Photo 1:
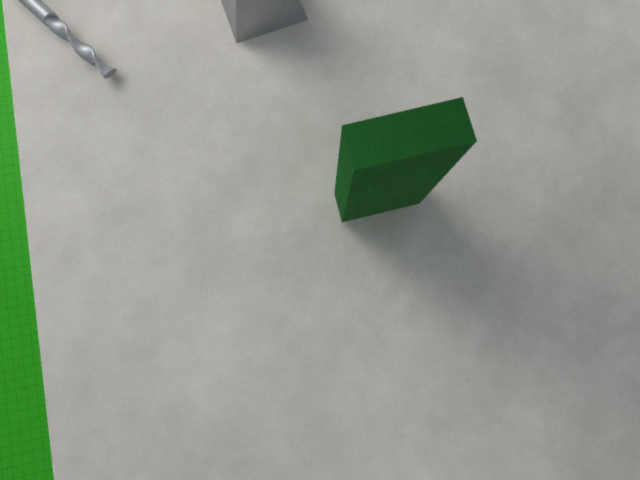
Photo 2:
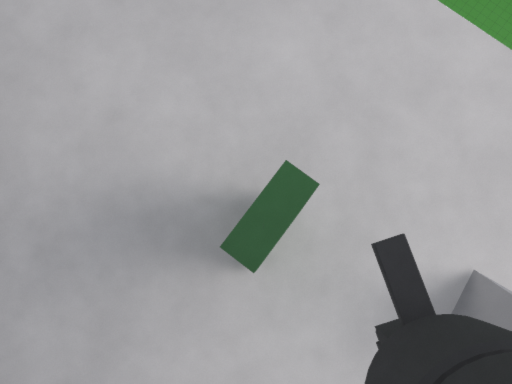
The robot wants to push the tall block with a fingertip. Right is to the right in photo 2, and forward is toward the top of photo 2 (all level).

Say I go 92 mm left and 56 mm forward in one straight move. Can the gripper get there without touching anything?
No
